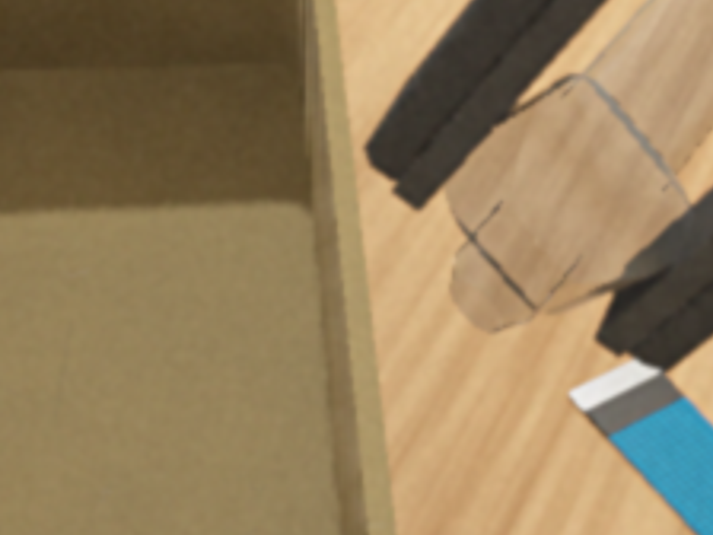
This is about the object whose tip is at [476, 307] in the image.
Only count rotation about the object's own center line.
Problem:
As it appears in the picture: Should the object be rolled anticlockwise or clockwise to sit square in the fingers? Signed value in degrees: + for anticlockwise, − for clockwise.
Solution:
9

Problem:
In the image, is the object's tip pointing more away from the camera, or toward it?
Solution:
Toward

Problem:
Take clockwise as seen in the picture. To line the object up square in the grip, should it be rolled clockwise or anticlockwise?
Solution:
Anticlockwise
